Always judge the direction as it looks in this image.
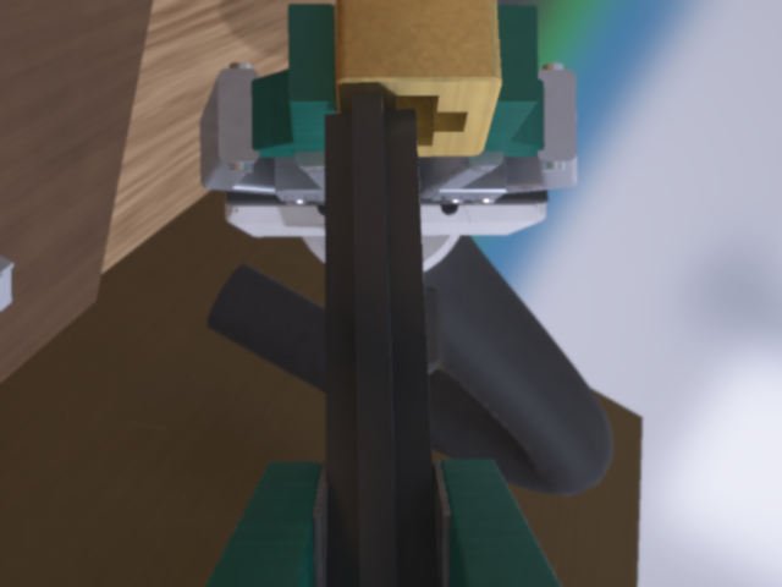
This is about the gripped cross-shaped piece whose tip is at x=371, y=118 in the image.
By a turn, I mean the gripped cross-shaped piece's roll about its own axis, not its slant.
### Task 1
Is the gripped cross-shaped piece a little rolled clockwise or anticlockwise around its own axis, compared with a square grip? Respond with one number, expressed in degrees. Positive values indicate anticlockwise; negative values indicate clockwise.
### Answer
4.9
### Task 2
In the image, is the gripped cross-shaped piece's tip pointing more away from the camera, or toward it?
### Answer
away
